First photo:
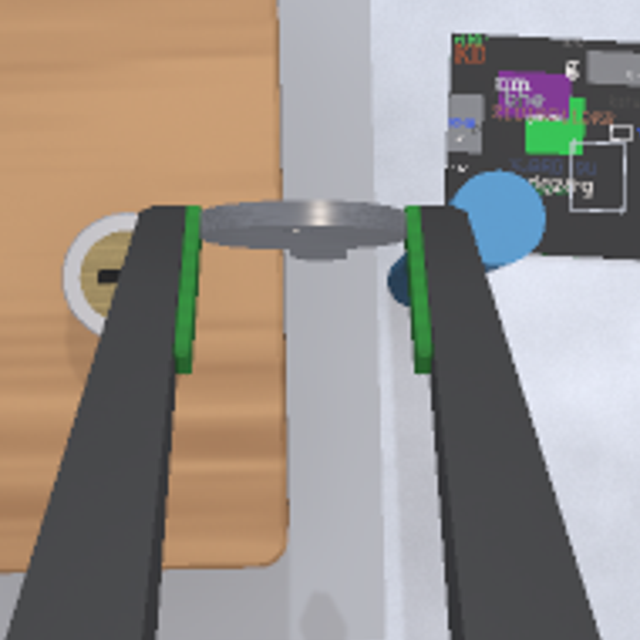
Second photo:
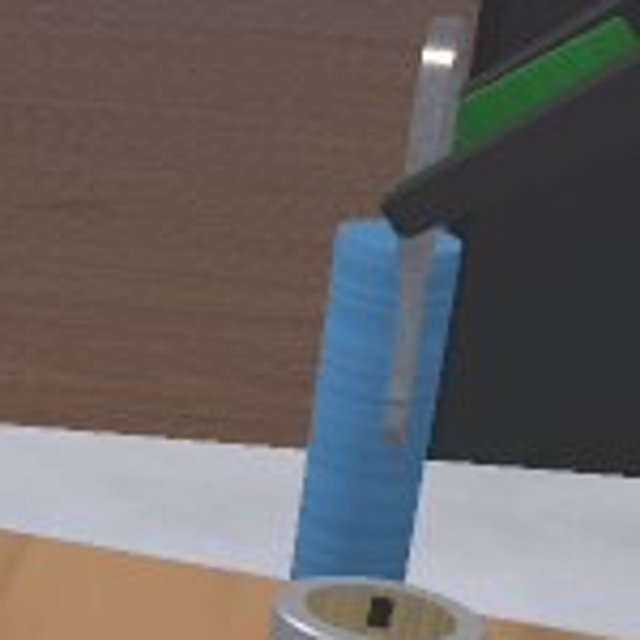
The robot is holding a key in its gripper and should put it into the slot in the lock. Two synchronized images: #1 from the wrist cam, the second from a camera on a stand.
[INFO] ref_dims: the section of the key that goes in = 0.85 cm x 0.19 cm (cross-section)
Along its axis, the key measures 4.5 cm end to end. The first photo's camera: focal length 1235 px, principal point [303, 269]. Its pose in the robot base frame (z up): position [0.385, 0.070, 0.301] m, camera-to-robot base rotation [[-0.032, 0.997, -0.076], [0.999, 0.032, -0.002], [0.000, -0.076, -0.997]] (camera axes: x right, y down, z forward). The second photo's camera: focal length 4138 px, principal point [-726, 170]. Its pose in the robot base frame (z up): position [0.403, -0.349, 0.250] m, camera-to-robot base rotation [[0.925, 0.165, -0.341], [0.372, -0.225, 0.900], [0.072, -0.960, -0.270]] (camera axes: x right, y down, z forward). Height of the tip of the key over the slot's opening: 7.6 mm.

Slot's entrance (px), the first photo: [126, 276]
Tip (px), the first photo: [319, 254]
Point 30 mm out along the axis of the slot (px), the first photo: [93, 260]
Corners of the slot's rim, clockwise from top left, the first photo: [97, 270], [153, 269], [154, 282], [98, 284]
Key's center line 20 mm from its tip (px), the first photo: [309, 238]
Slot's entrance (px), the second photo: [380, 612]
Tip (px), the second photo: [392, 443]
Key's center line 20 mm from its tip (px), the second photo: [416, 261]
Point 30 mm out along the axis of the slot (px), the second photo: [426, 318]
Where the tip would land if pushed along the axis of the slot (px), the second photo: [382, 512]
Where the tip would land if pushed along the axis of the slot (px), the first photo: [318, 259]
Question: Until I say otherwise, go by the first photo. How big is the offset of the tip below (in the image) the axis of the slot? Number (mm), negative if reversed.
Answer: -3
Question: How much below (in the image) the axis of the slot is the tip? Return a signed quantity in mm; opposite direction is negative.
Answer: -3
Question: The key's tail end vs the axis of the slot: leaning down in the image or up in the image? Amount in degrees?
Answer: Up, 1 deg
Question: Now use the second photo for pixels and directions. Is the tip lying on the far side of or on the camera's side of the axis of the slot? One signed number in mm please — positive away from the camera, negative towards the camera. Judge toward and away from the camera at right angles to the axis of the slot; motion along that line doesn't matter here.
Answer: 30
